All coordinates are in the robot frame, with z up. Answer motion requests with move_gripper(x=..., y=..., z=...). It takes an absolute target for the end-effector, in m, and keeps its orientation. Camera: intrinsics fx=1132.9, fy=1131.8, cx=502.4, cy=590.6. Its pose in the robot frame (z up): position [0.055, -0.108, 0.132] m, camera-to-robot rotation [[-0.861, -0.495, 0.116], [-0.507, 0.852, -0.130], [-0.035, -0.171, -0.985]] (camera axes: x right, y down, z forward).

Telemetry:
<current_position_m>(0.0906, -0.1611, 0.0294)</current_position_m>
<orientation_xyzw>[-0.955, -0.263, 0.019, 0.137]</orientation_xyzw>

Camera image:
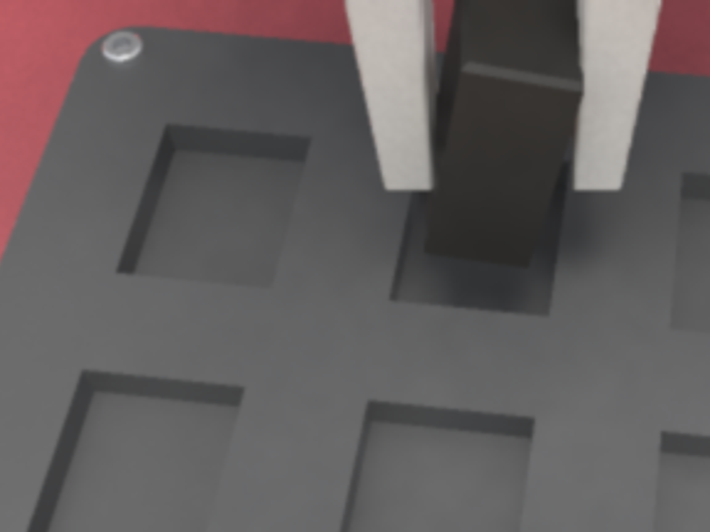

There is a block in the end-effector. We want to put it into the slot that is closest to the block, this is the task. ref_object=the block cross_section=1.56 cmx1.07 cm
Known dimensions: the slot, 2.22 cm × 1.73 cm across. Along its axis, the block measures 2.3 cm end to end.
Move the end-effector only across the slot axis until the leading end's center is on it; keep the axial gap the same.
move_gripper(x=0.0918, y=-0.1641, z=0.0285)

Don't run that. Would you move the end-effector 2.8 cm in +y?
move_gripper(x=0.0906, y=-0.1331, z=0.0294)
